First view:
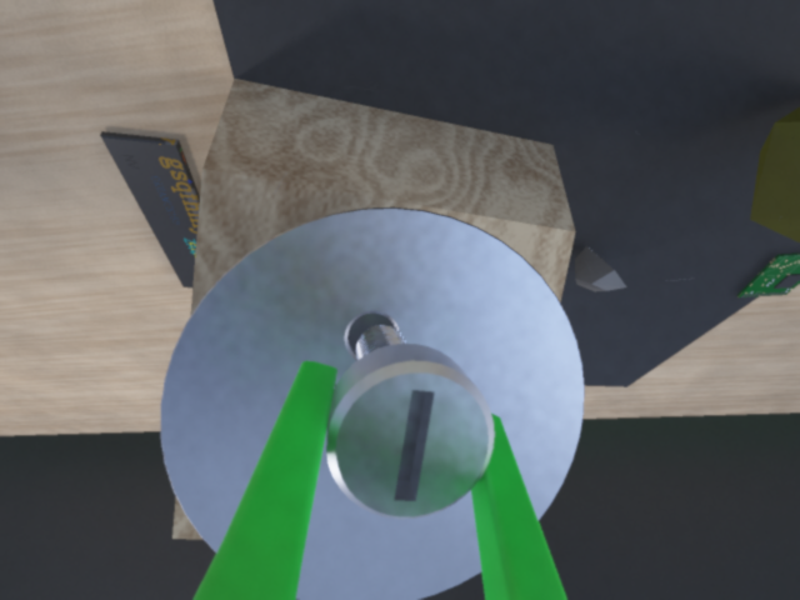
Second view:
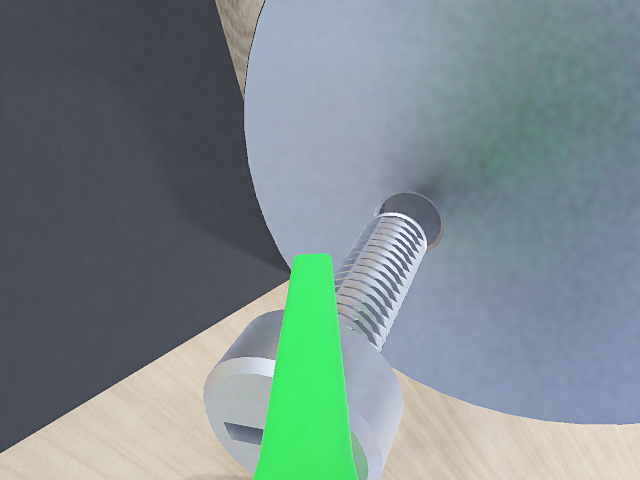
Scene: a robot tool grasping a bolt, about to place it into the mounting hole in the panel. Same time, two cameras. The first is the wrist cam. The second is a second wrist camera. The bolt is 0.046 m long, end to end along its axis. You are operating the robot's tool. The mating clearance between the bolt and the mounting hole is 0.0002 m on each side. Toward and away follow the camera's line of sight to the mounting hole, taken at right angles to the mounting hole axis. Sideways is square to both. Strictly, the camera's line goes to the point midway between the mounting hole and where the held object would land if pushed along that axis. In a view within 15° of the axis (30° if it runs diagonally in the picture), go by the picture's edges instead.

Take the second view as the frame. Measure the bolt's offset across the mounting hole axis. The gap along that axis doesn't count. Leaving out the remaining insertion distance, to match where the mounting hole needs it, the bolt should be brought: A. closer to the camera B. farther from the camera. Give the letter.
B

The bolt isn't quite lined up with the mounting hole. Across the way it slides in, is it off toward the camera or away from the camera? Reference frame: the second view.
toward

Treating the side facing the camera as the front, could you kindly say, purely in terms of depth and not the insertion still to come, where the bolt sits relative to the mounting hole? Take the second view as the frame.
In front of it
